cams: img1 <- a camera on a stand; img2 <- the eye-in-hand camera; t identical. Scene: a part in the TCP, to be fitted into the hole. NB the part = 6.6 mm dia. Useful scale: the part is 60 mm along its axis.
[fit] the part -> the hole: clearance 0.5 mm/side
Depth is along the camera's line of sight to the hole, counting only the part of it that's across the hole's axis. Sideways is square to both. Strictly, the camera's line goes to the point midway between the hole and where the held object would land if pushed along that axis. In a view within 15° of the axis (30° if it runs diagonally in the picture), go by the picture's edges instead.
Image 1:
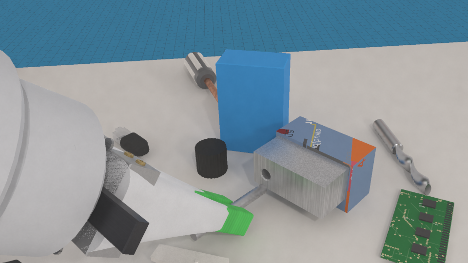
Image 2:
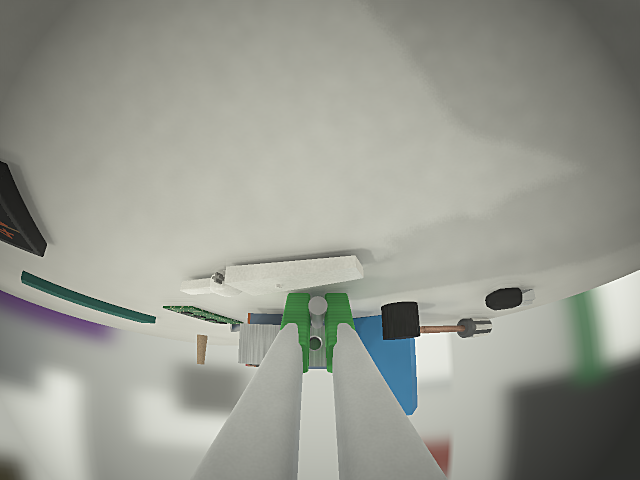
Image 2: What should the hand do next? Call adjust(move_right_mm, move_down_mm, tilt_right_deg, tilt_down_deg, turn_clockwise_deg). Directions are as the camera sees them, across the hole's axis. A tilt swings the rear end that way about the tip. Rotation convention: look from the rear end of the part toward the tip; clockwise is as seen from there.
adjust(-1.6, 11.8, 0, -2, 0)
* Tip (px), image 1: (263, 188)
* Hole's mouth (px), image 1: (265, 174)
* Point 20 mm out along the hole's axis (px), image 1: (243, 189)
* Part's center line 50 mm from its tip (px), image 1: (206, 226)
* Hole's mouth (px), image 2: (314, 343)
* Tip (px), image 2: (317, 323)
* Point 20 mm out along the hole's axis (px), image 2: (313, 341)
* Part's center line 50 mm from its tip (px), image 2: (317, 309)
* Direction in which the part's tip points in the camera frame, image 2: [-0.02, 0.37, 0.93]
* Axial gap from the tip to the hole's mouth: 0.3 mm
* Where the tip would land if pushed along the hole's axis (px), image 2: (317, 323)
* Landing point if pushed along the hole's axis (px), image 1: (263, 188)

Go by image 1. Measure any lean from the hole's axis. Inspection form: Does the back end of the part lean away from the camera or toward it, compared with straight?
The back end leans 1.5° toward the camera.

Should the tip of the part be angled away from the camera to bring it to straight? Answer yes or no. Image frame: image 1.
no
